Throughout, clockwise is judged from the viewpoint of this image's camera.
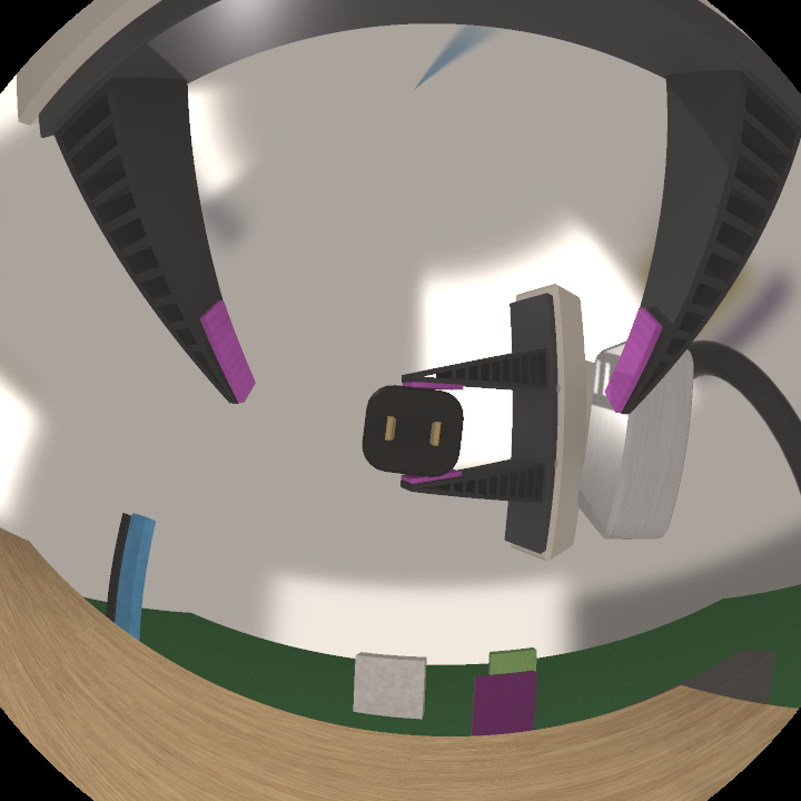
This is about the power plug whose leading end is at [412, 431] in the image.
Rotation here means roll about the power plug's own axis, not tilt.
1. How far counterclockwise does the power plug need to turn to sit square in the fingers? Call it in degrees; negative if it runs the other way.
6
